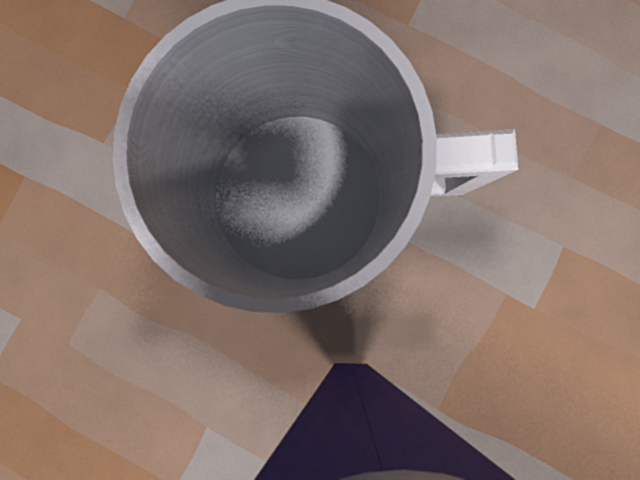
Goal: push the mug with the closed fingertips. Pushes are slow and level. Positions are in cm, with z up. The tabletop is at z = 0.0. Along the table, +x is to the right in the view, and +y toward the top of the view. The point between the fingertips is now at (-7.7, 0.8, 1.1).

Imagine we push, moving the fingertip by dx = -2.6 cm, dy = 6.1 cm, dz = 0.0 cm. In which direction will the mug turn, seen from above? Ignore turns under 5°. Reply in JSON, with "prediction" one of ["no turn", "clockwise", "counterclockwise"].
{"prediction": "clockwise"}
